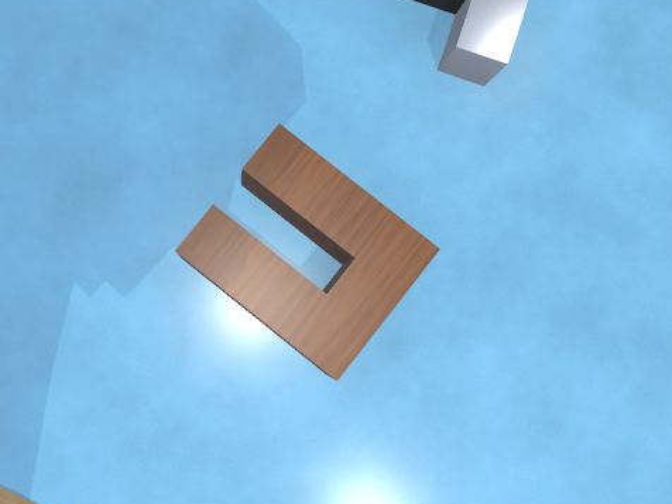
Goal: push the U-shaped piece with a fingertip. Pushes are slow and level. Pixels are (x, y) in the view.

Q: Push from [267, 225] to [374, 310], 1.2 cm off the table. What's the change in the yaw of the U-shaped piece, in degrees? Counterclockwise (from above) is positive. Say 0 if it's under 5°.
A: 0
